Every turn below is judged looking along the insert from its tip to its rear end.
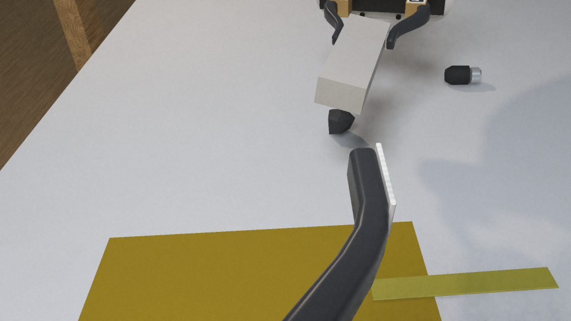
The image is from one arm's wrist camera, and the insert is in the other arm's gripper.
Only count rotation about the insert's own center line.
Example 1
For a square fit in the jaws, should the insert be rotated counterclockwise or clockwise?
counterclockwise

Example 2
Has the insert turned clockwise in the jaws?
yes

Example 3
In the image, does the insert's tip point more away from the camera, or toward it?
toward
